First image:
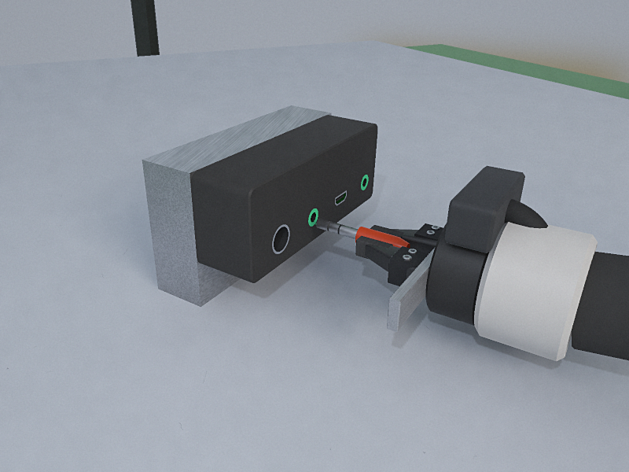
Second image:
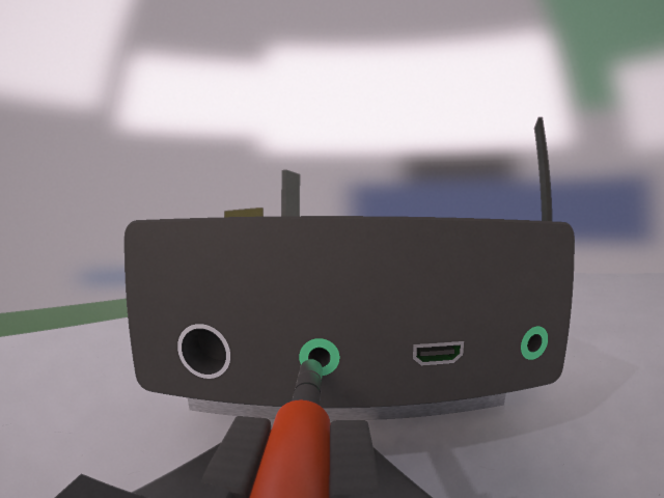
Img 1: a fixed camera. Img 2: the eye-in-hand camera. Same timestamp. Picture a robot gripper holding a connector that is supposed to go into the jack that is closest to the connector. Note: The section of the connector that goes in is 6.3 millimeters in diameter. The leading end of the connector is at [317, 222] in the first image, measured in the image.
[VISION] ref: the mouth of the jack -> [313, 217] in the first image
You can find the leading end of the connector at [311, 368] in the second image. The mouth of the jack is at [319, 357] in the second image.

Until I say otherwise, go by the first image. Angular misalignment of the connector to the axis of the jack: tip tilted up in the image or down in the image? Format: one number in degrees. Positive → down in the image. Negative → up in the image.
0
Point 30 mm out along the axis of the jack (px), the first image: [354, 229]
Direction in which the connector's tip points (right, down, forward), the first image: [-0.85, -0.26, 0.45]
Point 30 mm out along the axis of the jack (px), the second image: [314, 405]
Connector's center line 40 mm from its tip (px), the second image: [297, 452]
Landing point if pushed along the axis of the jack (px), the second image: [312, 362]
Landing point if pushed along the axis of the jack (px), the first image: [311, 220]
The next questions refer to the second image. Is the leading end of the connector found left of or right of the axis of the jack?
Left
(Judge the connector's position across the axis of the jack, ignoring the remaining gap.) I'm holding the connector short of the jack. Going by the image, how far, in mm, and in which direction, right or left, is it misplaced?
1.9 mm, left
